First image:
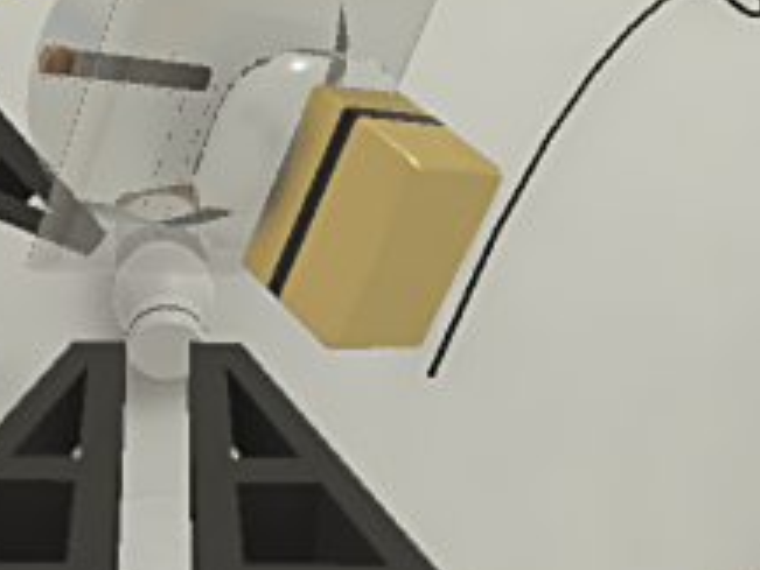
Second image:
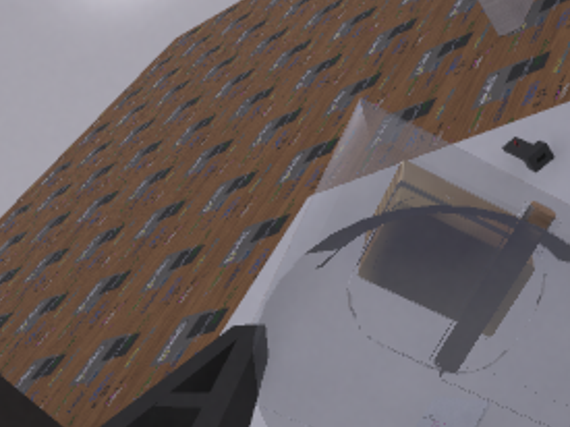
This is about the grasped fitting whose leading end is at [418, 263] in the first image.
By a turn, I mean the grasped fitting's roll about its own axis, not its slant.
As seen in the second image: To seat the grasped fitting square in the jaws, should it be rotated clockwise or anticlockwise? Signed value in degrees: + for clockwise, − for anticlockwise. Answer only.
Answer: -27

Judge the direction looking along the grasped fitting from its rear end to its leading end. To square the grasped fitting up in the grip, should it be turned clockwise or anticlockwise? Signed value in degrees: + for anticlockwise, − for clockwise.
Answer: 27
